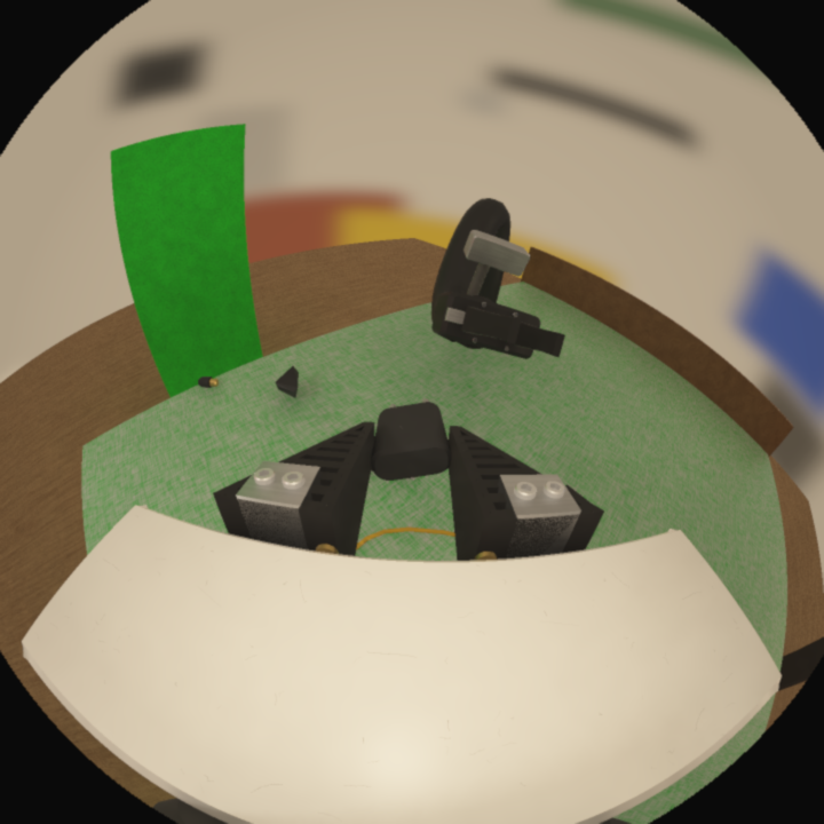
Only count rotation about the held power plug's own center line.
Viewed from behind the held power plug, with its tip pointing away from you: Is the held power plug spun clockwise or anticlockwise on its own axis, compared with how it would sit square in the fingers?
Anticlockwise
